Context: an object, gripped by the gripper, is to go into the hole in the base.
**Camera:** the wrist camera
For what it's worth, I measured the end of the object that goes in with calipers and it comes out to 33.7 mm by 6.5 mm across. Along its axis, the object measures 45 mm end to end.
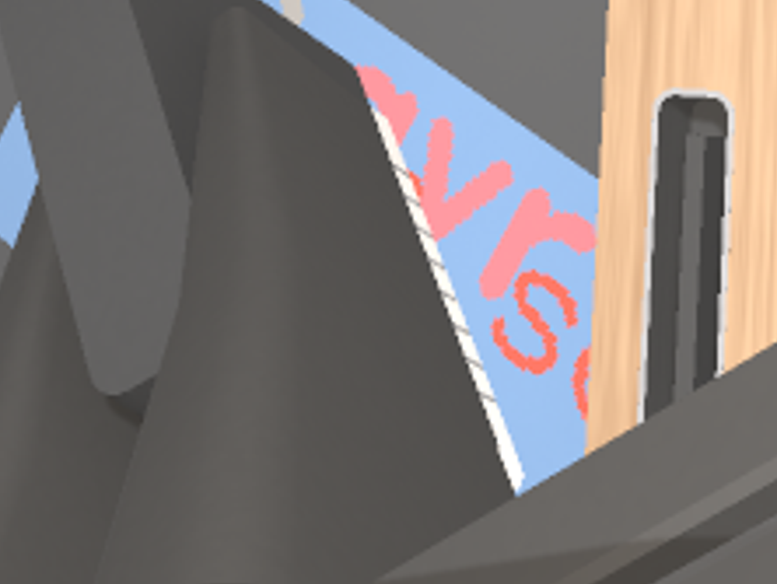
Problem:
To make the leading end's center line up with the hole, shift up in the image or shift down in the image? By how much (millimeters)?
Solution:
up, 1 mm
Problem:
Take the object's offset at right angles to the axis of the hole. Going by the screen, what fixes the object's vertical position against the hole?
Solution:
Bring it higher
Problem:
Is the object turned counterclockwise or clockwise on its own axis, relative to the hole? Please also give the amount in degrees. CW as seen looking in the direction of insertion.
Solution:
counterclockwise, 34.9°
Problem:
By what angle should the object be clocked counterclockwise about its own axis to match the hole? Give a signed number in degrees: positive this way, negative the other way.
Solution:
-34.9
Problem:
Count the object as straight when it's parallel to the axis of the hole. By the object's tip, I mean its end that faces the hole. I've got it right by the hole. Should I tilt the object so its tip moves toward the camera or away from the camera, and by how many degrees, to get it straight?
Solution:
Tip toward the camera, 3.8°
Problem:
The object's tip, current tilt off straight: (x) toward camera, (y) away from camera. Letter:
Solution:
y
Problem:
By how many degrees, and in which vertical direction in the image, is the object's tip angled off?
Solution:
16.5° down
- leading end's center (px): (418,305)
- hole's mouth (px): (685,276)
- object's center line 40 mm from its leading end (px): (133,146)
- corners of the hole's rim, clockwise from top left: (659,93), (729,98), (712,467), (642,455)
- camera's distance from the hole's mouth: 22.4 cm
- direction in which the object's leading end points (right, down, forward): [0.51, 0.43, 0.75]
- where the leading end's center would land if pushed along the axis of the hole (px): (681,286)
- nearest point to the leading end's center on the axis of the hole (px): (423,293)
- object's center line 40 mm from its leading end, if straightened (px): (95,329)
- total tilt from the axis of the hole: 17.0°
